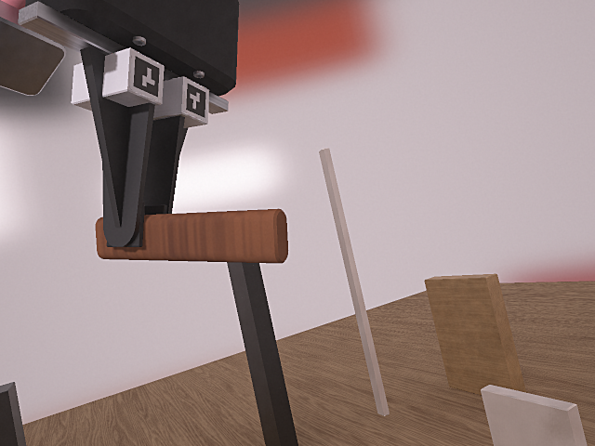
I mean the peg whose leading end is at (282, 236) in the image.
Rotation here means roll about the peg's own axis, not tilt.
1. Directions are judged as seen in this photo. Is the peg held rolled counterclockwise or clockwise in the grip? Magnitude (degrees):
9 degrees counterclockwise

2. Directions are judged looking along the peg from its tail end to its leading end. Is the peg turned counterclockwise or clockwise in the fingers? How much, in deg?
9 degrees clockwise

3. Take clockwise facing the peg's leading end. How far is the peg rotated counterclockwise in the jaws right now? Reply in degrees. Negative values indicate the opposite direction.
+9

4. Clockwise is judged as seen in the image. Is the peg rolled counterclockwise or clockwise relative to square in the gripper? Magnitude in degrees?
9 degrees counterclockwise
